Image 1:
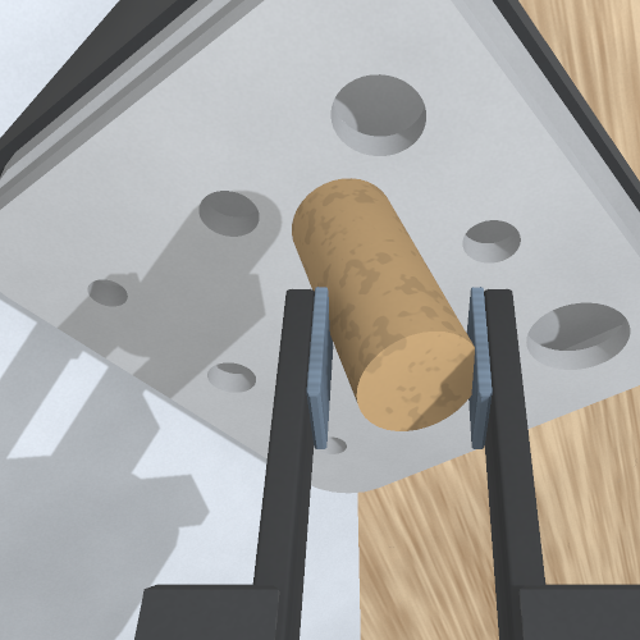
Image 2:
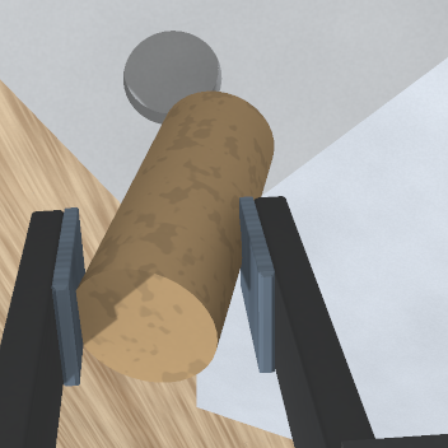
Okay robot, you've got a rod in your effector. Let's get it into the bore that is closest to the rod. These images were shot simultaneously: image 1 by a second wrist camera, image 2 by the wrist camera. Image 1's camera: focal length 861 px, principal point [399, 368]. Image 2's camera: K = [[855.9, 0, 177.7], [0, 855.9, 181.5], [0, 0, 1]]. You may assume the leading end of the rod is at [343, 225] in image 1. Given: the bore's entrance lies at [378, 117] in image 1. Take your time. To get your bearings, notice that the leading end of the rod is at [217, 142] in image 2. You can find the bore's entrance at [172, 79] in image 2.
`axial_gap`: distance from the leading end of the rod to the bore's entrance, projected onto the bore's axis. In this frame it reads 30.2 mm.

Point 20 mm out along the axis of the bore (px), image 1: [376, 186]
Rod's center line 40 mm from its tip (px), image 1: [419, 383]
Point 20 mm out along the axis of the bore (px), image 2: [177, 117]
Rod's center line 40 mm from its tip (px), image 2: [142, 327]
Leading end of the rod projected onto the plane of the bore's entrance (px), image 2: [202, 79]
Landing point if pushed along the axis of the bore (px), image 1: [349, 115]
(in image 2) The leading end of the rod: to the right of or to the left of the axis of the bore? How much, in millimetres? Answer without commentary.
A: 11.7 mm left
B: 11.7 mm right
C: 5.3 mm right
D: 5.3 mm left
C
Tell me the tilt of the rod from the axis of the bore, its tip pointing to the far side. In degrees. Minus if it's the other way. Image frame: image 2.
-7.3
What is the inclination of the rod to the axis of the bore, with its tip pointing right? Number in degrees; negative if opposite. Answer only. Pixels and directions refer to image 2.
18.4
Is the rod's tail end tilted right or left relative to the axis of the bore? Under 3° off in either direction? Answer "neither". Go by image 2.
Left
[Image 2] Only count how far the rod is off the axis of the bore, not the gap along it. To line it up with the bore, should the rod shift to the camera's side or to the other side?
the camera's side
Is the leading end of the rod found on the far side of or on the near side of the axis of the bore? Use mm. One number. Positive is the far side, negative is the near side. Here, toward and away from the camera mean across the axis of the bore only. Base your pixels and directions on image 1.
0.0
